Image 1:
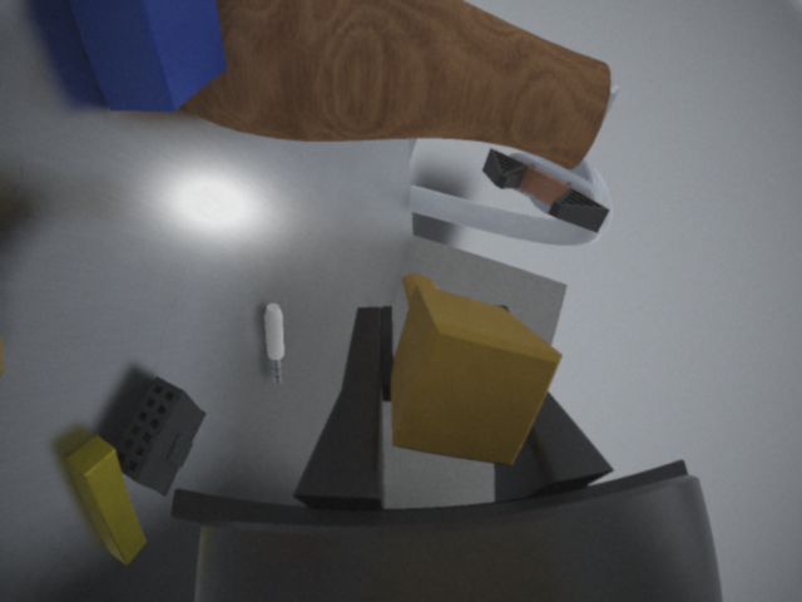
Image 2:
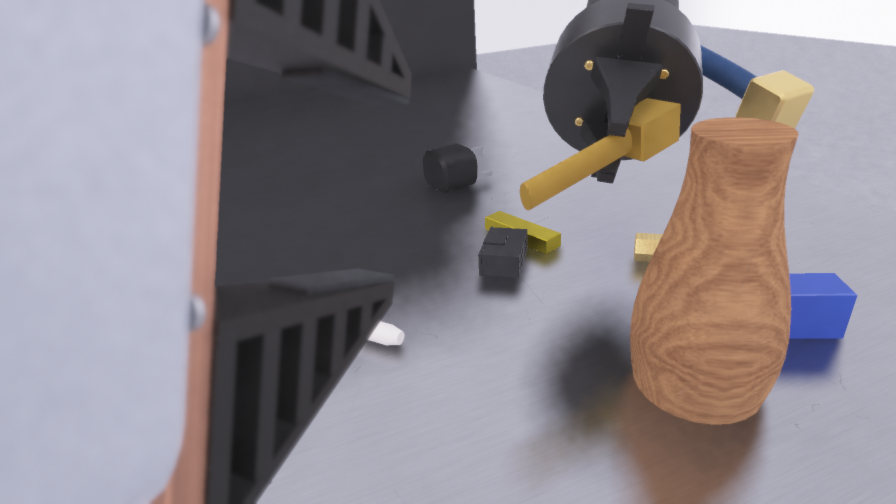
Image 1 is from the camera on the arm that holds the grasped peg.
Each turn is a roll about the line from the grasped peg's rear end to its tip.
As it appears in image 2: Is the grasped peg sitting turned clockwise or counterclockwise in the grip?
counterclockwise
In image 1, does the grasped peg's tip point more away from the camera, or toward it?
away
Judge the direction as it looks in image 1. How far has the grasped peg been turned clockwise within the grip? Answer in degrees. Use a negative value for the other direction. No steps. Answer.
16
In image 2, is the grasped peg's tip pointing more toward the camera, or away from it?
toward
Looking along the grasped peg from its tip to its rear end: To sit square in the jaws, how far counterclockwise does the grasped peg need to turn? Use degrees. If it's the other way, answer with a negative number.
-16
